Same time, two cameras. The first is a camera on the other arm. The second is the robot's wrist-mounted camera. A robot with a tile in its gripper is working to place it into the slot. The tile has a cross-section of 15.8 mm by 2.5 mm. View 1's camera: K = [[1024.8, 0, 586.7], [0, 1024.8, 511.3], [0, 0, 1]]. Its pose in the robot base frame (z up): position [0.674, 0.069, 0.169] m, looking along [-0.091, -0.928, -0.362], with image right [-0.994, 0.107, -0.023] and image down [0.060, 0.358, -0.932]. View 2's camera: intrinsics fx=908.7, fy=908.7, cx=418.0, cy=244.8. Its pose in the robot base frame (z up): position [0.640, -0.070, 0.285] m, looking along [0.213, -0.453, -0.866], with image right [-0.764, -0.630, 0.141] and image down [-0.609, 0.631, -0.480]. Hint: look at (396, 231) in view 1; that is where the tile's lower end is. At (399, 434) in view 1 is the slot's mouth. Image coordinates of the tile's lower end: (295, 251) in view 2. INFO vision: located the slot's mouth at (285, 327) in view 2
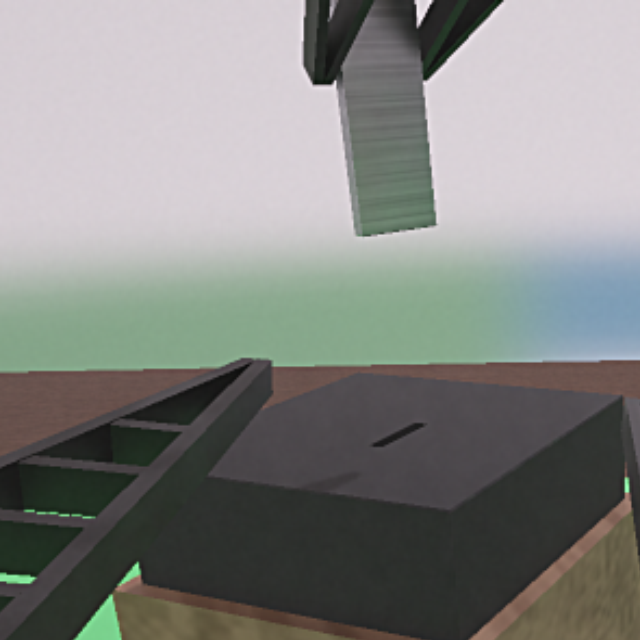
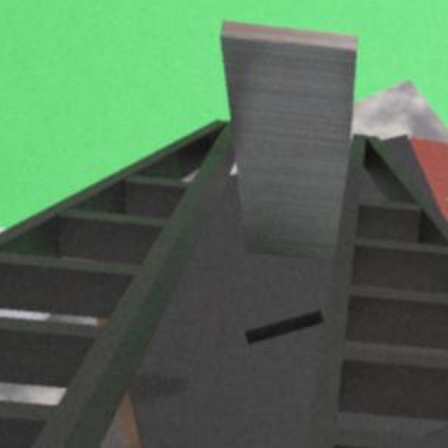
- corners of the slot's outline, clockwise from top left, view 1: (368, 445), (415, 422), (428, 424), (382, 447)
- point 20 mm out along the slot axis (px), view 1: (390, 332)
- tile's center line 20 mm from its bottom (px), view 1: (383, 112)
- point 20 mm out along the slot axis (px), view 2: (286, 283)
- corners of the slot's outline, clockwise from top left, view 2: (244, 331), (320, 309), (325, 322), (248, 344)
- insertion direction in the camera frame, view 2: [-0.14, 0.48, 0.87]
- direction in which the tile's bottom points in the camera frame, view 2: [-0.11, 0.47, 0.88]
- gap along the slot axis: 39 mm
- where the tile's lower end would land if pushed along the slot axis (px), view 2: (291, 340)
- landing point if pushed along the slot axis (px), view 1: (414, 435)
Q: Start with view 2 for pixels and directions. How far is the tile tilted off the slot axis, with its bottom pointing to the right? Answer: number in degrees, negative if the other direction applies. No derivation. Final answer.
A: 2
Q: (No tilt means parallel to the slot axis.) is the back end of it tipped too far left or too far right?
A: left
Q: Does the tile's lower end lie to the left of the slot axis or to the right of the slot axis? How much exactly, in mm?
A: 1 mm right
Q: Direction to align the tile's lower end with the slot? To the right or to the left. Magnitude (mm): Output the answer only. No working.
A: 1 mm left
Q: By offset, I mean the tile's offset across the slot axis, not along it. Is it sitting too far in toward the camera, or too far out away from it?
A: Too far in toward the camera
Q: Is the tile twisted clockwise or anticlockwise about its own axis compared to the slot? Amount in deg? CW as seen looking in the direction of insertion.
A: 24 degrees clockwise
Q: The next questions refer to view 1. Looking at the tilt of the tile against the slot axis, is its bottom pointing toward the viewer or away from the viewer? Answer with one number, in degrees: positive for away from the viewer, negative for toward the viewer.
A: 2
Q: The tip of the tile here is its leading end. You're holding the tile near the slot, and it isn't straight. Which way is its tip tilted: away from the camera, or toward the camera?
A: away
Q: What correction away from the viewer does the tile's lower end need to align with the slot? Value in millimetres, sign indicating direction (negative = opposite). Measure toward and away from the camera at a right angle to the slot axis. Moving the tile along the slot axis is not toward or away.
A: 2
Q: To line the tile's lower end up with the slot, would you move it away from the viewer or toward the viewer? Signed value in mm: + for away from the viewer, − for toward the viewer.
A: 2
